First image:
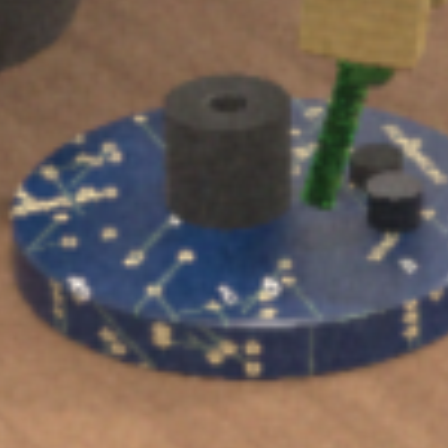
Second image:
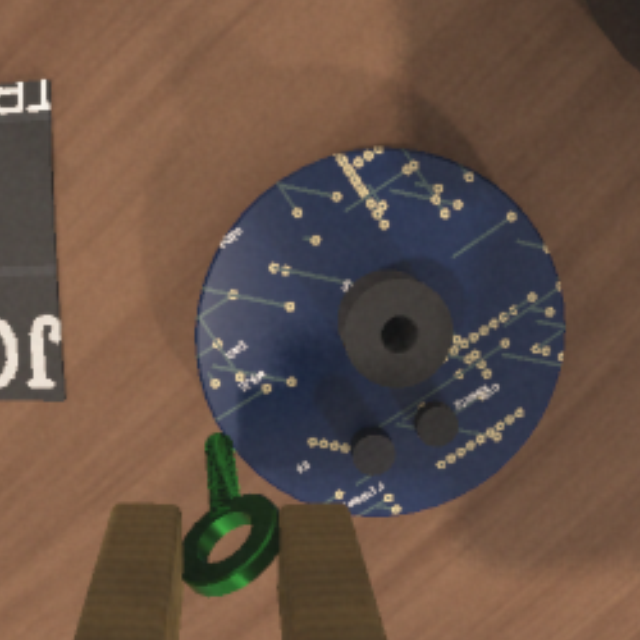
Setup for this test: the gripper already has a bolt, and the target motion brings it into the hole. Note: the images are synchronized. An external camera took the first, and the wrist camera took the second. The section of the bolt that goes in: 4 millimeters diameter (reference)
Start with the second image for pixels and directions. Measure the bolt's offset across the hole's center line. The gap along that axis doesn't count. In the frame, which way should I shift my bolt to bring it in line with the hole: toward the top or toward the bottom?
top

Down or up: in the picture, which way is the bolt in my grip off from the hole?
down

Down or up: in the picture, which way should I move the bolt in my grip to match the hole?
up

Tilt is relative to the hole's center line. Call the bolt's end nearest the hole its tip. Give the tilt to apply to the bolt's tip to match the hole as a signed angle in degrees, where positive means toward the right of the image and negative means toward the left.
+8°

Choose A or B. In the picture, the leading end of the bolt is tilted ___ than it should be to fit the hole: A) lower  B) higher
B

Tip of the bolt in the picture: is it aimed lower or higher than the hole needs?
higher

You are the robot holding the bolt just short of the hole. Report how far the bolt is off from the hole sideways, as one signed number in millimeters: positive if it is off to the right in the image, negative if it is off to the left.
-24.5 mm
